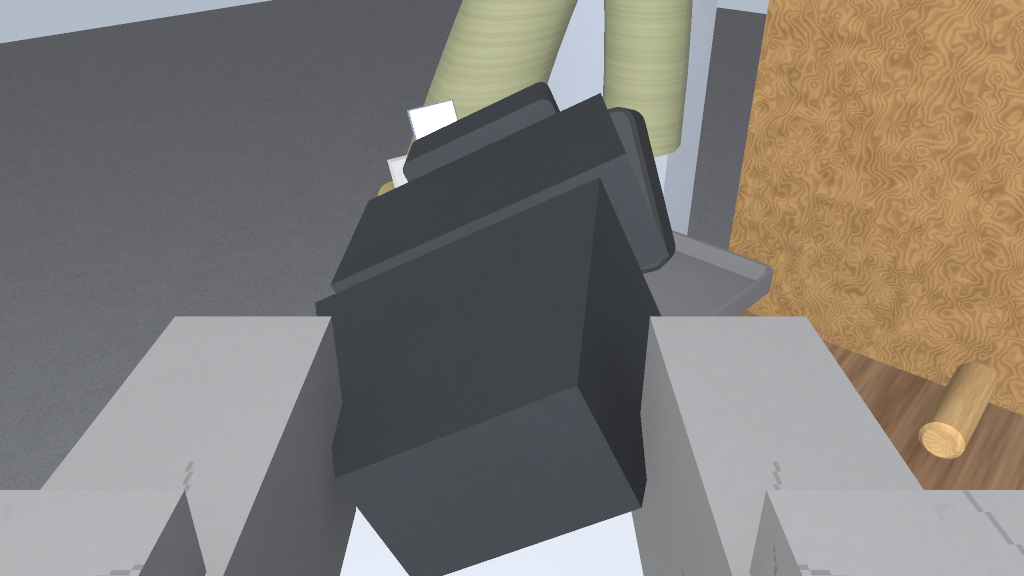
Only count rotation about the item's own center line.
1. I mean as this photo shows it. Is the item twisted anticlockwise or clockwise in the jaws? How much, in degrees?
anticlockwise, 25°

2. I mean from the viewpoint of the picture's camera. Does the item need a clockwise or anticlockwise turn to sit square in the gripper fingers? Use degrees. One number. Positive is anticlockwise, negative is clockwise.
-25
